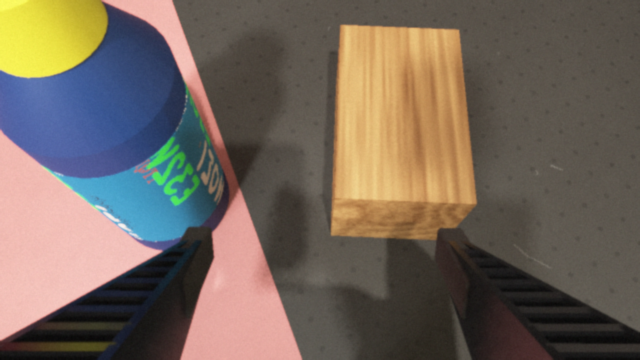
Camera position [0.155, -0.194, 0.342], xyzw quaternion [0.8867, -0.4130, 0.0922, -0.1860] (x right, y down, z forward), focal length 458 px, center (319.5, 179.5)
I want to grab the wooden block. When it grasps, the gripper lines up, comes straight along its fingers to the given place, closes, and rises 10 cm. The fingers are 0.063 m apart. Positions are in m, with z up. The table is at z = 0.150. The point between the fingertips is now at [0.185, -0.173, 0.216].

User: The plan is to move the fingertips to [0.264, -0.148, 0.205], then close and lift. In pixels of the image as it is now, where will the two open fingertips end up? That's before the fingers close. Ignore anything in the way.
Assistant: [324, 54] and [492, 55]

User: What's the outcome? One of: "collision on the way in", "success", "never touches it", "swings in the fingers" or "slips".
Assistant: never touches it

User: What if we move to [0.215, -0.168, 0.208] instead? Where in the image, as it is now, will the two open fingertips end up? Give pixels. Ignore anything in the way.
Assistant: [274, 170] and [468, 171]

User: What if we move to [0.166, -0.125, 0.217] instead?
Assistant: [52, 189] and [267, 190]

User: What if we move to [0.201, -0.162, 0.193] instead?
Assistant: [239, 209] and [420, 210]

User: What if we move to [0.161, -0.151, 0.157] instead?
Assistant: [161, 296] and [320, 296]
